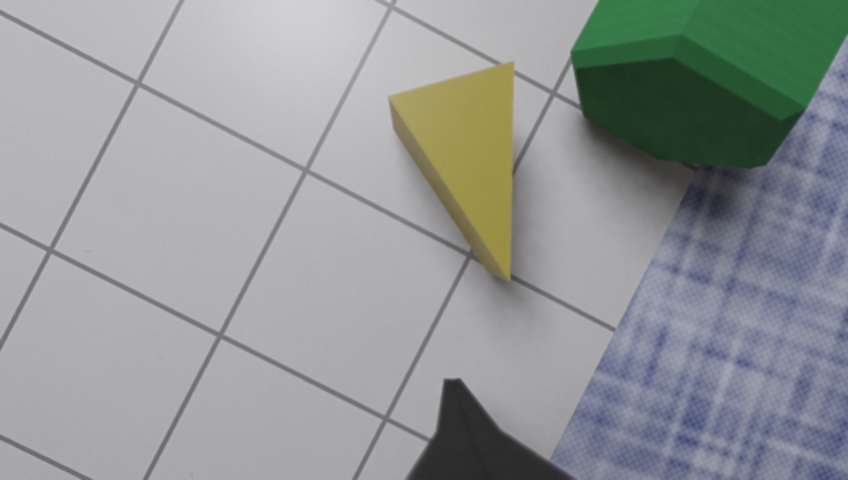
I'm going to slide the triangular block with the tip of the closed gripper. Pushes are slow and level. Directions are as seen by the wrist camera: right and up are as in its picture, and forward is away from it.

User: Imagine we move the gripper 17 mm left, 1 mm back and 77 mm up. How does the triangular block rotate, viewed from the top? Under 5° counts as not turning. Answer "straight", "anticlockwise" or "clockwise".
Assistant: clockwise

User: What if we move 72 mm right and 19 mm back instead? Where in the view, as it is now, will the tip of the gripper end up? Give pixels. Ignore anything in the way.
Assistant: (788, 436)

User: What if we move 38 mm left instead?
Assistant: (306, 403)
